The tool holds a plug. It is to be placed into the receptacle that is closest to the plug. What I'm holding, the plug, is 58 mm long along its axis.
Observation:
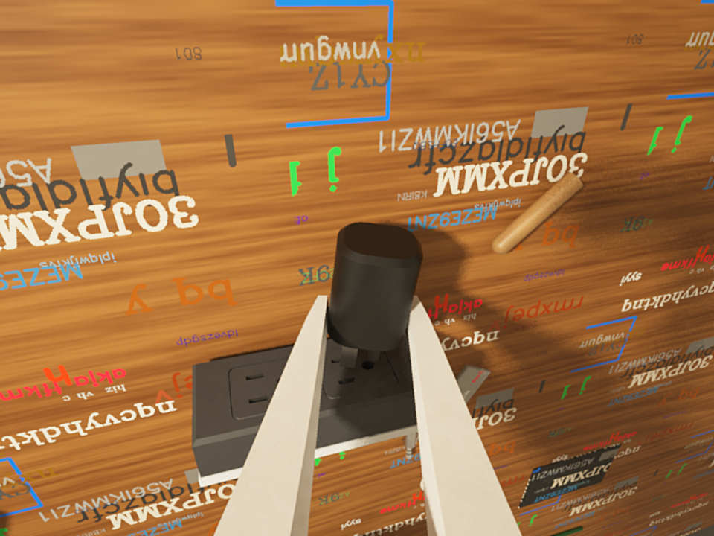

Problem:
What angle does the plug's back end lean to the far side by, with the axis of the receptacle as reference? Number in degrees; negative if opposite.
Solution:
-1

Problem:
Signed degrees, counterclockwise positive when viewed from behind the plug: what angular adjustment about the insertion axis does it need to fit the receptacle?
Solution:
+18

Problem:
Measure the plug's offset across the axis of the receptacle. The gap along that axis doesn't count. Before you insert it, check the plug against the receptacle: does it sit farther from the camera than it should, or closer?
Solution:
Farther

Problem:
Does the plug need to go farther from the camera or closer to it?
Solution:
Closer to the camera, by 4 mm.
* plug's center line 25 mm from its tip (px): [367, 311]
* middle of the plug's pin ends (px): [359, 357]

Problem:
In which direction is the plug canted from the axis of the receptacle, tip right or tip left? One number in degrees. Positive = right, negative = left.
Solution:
-7

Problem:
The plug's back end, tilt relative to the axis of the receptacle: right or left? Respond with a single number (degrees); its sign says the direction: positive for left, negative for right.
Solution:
-7
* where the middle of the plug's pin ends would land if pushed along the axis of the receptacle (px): [359, 361]
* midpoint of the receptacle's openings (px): [354, 367]
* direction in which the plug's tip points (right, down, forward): [-0.14, 0.82, 0.55]
